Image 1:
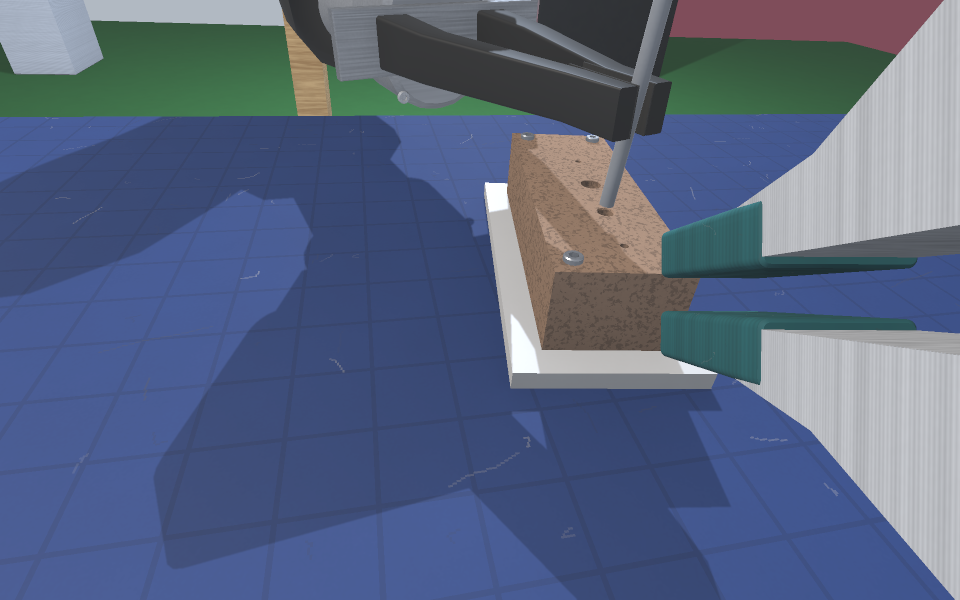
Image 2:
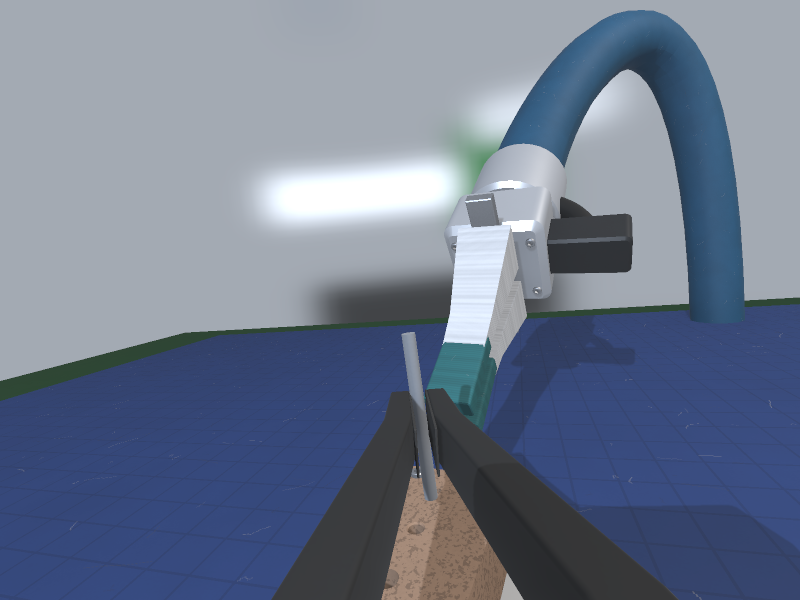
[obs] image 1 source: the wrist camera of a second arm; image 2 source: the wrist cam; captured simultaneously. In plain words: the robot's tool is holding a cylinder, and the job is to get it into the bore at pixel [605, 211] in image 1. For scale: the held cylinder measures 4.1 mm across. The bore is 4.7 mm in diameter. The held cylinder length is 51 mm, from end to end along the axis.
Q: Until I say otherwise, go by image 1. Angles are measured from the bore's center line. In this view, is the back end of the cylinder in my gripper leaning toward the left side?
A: No
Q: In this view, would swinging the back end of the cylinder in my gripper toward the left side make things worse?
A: No
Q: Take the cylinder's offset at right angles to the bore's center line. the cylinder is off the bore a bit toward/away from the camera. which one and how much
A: toward, 8 mm
